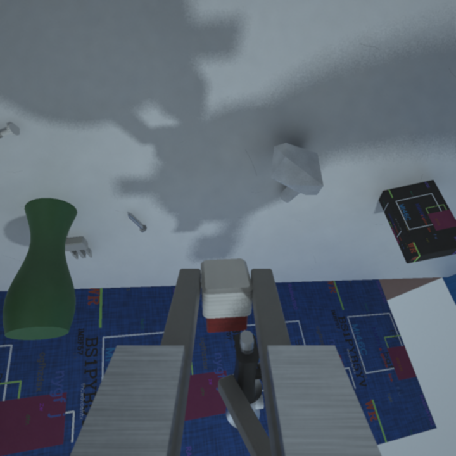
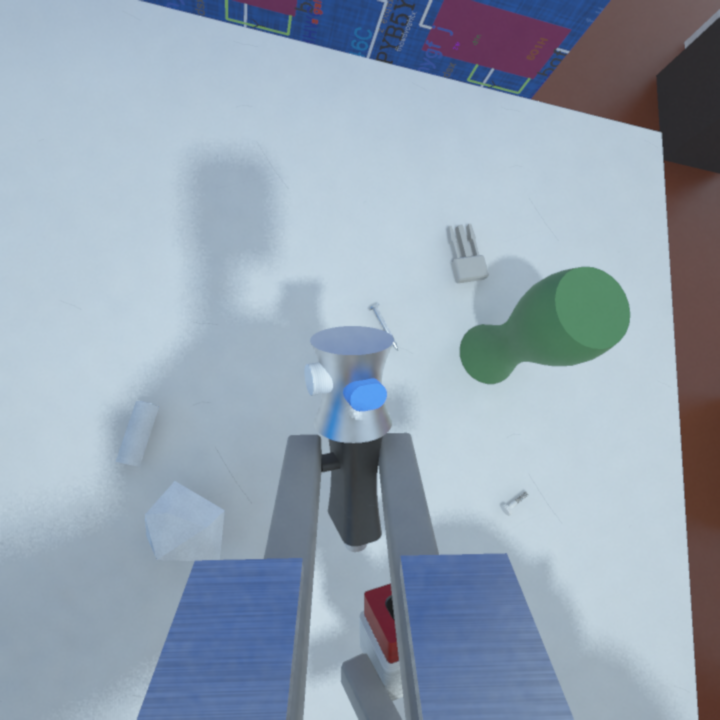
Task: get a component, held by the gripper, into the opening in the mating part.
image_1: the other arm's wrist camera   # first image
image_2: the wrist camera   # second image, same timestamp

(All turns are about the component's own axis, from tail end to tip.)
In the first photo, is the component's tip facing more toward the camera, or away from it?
toward
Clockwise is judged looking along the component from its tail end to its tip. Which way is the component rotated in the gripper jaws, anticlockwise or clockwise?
anticlockwise
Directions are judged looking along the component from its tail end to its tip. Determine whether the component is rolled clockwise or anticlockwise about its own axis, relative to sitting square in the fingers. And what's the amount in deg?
20.2° anticlockwise
